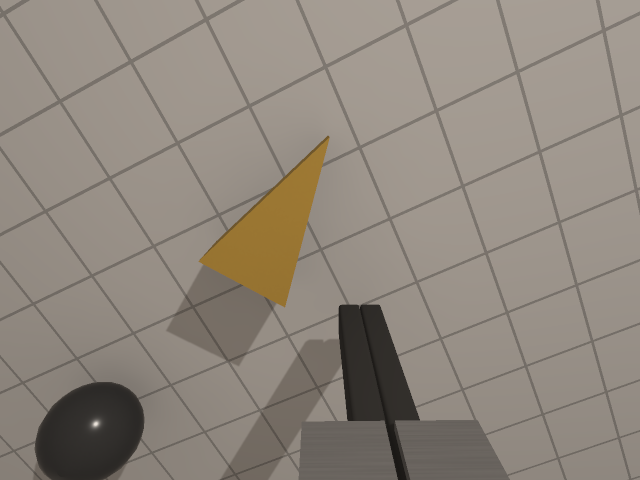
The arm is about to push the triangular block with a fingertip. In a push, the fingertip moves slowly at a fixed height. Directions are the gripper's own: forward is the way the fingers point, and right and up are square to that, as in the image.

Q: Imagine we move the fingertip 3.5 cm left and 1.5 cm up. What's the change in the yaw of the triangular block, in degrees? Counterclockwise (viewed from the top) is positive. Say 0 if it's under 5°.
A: -31

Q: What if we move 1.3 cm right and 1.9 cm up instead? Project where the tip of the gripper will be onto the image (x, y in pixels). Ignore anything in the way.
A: (397, 270)
